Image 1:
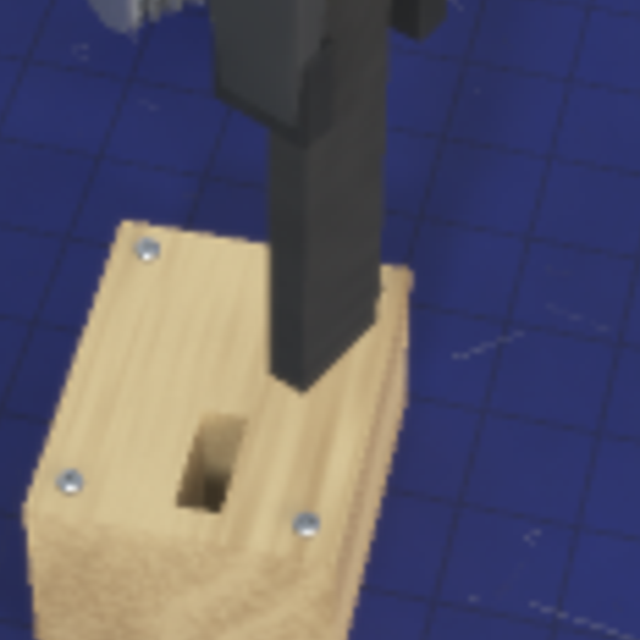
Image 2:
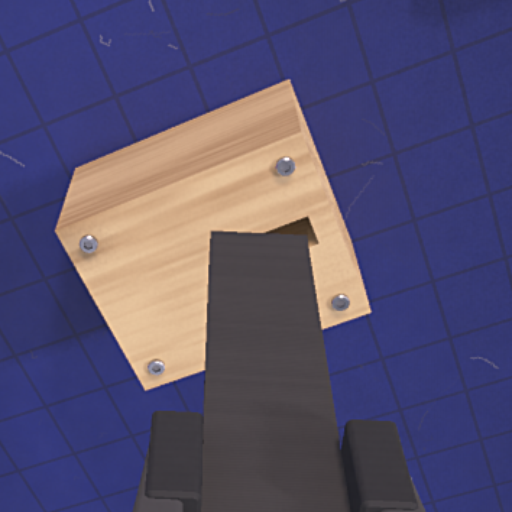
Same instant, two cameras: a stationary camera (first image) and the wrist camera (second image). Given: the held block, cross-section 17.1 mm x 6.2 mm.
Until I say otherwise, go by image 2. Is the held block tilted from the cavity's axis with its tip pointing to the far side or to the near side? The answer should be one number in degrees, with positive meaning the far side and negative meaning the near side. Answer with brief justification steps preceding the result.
If it were straight, the held block would be seen about 27° from end-on
It's seen about 28° from end-on
Its rear end leans 28 - 27 = 1° to the far side, so its tip points to the near side
Answer: -1
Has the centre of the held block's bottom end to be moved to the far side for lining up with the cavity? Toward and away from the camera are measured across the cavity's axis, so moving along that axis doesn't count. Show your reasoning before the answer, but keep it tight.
Image 2: tip at (257, 246), cavity at (274, 244)
Image 1: tip at (323, 351), cavity at (211, 461)
Let g be the gap along the axis, d the offset away from image 2's camera, and s the offset to the right in image 2
s ≈ -3.4 mm
In image 2 it looks -0.1 mm out along the axis: 0.46 g + 0.89 d + 0.02 s = -0.1
In image 1 it looks 16.1 mm across the axis (right is positive): -0.86 d - 0.5 s = 16.1
Solving: g = 32.3 mm, d = -16.7 mm
Answer: Yes
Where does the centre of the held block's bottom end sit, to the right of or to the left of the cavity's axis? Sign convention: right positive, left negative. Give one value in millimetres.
-3.4
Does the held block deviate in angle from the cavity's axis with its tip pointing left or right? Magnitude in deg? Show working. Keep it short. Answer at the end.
Tip at (257, 246)
50 mm back along its center line: (267, 419)
If it were straight, that would be at (272, 417)
The difference has a component of 5.4 px left
At about 7.49 px/mm, that's 5.4 / 7.49 = 0.7 mm
Its rear end leans asin(0.7 / 50) = 1° that way, so its tip points right
Answer: 1° right
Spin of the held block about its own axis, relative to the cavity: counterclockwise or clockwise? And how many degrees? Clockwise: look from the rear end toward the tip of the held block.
26° clockwise
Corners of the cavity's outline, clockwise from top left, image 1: (202, 409), (249, 417), (221, 514), (173, 505)
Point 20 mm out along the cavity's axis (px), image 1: (209, 377)
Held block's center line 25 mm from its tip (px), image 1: (326, 233)
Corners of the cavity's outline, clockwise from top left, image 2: (229, 245), (308, 215), (319, 243), (242, 272)
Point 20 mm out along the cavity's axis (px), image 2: (280, 290)
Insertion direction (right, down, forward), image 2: [0.03, -0.54, 0.84]
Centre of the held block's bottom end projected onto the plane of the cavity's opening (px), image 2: (251, 175)
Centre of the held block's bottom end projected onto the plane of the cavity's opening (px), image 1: (321, 487)
